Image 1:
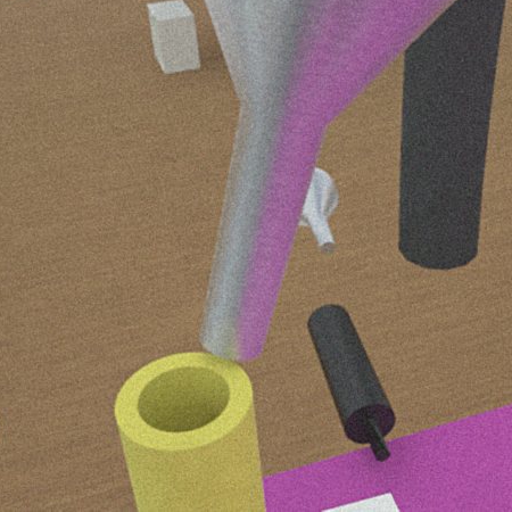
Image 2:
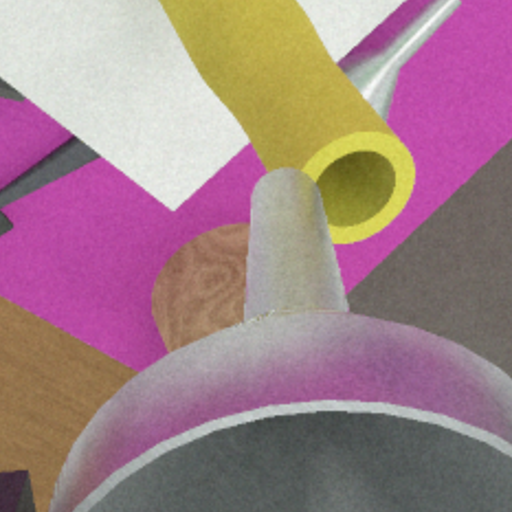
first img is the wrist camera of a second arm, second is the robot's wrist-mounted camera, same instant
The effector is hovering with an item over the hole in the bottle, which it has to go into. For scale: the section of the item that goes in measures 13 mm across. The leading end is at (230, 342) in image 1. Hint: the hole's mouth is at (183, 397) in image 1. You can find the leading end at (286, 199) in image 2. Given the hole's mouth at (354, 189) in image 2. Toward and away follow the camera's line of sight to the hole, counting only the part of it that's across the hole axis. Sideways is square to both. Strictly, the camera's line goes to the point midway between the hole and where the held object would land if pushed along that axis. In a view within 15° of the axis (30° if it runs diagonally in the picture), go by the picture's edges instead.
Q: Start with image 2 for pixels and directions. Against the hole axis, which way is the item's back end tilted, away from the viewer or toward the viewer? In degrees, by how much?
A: Toward, 18°

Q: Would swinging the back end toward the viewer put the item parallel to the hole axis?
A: No

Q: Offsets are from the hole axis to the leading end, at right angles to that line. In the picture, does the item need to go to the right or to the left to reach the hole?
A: It needs to go to the right.

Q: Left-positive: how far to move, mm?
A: -9.6 mm

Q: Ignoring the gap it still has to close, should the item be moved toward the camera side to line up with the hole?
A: No

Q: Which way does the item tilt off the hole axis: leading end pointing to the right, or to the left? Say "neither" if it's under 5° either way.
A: Right

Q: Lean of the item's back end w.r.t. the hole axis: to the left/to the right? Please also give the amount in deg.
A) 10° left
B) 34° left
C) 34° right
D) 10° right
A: A

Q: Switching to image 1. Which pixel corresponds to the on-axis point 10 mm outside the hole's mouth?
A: (175, 347)

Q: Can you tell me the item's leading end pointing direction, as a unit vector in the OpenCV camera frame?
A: [-0.23, 0.92, 0.33]

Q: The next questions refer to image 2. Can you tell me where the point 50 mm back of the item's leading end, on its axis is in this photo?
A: (306, 426)

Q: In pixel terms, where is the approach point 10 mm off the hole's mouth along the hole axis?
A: (381, 227)

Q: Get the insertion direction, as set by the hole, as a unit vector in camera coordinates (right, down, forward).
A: [-0.31, -0.41, 0.86]

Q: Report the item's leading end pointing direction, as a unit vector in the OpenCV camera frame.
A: [-0.02, -0.26, 0.97]

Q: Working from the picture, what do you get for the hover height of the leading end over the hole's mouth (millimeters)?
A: 1.9 mm

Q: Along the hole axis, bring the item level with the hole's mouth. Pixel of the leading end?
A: (282, 192)

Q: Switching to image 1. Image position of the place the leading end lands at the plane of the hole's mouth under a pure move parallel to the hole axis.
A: (232, 352)
